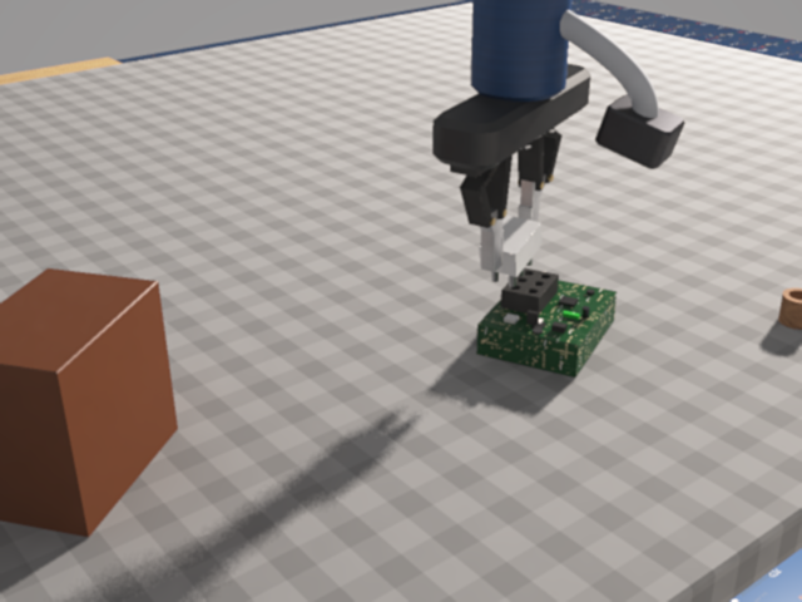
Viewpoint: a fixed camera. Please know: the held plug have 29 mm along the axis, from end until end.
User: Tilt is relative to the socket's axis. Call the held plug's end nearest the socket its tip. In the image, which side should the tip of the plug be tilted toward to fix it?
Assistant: Left
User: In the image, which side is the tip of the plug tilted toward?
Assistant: Right
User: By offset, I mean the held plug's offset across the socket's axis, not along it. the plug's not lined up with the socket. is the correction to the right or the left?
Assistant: to the right
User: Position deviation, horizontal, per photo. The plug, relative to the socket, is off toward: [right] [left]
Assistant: Left
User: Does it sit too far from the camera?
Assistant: No.
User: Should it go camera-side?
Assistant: No.
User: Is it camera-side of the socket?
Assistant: Yes.
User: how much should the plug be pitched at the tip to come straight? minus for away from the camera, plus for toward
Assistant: +12°
